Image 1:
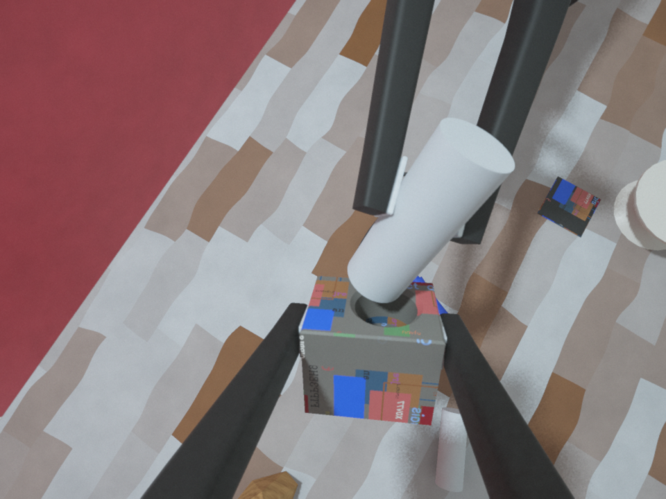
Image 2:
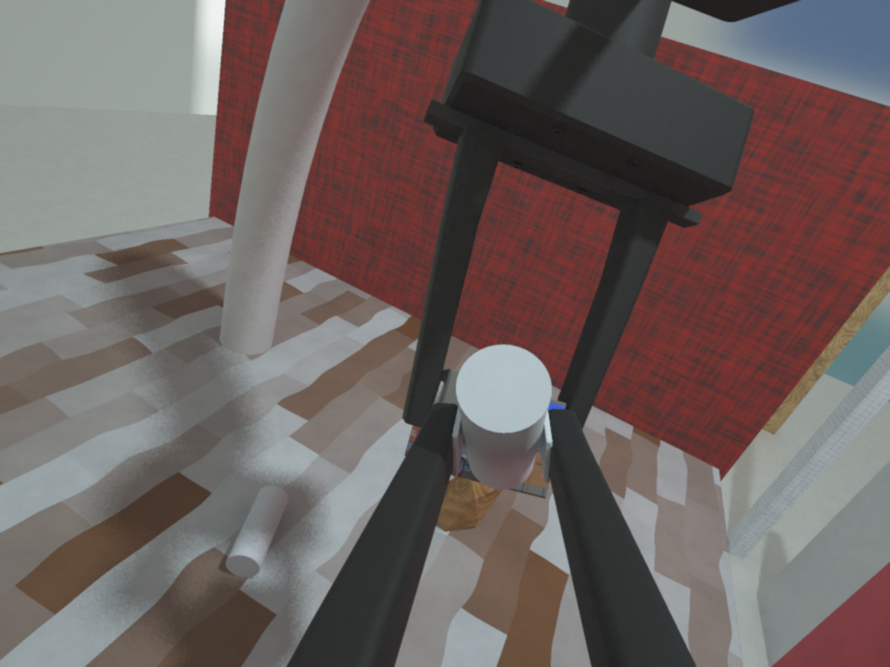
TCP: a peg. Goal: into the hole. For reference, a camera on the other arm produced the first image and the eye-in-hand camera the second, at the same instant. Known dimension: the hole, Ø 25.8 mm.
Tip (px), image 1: [375, 276]
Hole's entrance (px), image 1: [386, 303]
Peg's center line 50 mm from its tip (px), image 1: [442, 189]
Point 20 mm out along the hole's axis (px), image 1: [389, 261]
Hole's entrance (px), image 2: [486, 433]
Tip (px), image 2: [500, 456]
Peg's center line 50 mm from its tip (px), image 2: [502, 410]
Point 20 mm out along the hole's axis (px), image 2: [504, 437]
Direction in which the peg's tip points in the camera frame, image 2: [0.08, 0.49, 0.87]
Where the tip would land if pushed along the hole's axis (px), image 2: [493, 453]
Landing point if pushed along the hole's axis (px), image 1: [374, 293]

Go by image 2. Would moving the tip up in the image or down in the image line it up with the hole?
Up

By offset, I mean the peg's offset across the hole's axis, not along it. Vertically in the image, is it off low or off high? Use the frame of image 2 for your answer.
Low

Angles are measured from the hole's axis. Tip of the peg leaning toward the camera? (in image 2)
No

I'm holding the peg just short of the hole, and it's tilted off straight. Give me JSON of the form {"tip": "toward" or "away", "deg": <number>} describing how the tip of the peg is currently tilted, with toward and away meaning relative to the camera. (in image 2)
{"tip": "away", "deg": 25}

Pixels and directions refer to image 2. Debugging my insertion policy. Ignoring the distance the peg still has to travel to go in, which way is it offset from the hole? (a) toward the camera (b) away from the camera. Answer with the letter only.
b

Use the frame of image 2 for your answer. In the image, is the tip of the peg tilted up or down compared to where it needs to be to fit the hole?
down

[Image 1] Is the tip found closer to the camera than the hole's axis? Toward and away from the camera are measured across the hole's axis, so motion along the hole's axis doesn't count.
No

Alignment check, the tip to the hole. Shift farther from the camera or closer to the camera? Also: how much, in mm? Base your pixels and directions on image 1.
Closer, 6.8 mm
